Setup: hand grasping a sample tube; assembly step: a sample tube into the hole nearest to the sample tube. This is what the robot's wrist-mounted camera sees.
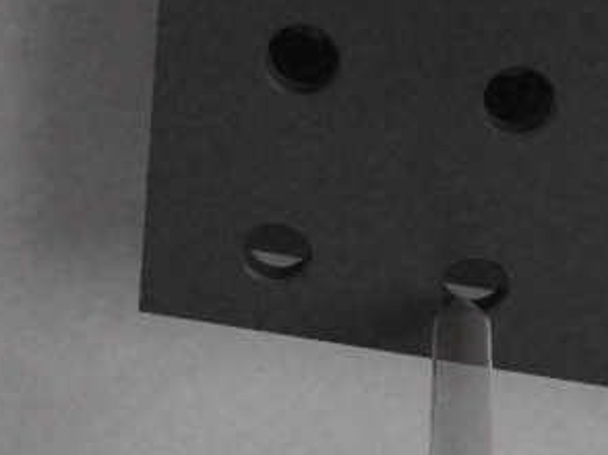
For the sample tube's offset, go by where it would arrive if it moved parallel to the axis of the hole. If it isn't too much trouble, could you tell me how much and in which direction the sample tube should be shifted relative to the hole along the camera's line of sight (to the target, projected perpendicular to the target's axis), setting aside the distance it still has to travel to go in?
2.6 mm toward the camera
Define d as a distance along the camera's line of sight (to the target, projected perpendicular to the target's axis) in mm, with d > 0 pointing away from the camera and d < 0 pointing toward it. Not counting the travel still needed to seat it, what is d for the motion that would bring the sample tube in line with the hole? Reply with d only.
-2.6
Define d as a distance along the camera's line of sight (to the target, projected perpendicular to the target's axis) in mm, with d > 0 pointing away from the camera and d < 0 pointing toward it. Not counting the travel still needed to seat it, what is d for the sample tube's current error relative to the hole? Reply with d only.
2.6
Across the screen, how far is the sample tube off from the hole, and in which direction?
1.8 mm to the left
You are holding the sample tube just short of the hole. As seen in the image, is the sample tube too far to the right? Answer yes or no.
No
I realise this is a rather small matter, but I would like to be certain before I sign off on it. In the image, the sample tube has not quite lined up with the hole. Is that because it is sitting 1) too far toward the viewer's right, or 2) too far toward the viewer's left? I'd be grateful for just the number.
2
